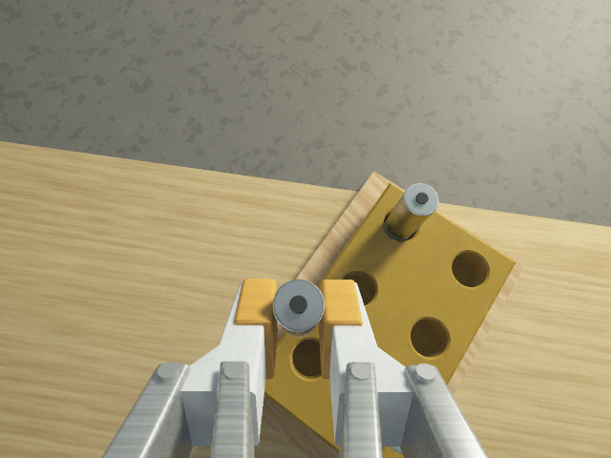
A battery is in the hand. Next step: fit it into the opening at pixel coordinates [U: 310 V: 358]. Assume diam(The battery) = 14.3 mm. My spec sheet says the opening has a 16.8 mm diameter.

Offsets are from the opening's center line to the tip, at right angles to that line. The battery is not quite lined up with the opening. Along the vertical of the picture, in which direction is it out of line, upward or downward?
Upward
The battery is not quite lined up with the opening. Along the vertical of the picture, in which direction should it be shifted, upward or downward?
Downward
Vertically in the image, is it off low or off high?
High
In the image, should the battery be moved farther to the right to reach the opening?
Yes
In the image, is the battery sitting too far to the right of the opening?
No
